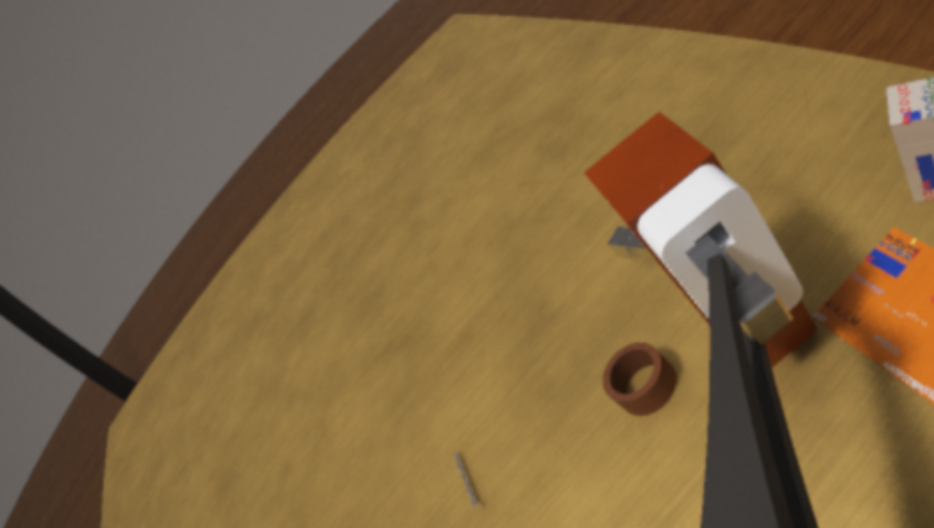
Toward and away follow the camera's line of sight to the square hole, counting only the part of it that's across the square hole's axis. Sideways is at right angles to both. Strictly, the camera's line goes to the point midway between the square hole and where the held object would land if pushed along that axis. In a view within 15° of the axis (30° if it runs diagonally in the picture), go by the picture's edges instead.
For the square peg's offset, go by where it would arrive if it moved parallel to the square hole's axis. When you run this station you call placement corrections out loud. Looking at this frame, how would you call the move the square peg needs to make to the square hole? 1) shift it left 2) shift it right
2
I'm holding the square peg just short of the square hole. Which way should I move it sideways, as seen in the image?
Right.
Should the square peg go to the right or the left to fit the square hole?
It should go to the right.
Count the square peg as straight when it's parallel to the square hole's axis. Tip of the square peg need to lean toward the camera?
Yes
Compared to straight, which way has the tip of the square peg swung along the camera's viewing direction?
Away from the camera
